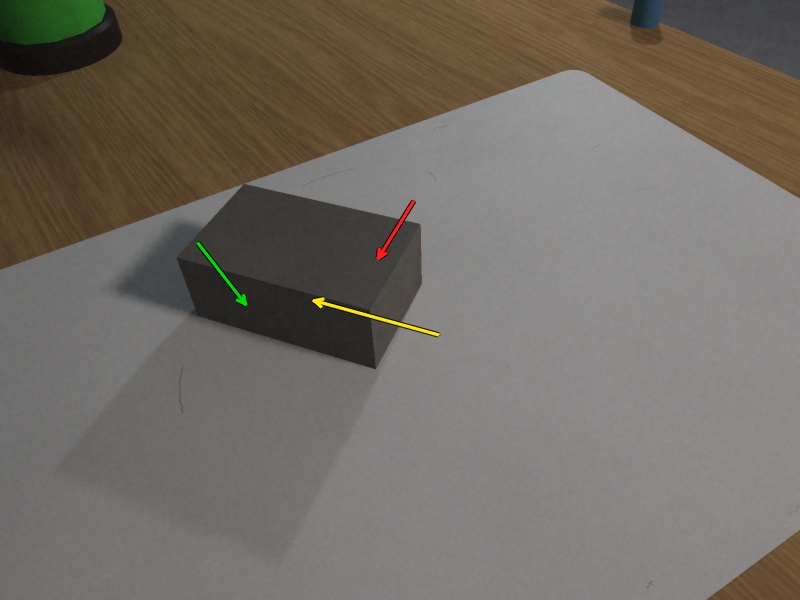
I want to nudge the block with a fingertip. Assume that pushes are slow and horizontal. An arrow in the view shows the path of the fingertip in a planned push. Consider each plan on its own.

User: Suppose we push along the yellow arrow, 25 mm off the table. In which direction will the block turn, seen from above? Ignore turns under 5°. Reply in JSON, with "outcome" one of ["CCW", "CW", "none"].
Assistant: {"outcome": "CW"}

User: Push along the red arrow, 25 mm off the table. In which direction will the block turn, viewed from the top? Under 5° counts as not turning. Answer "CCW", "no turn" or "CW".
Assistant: CW
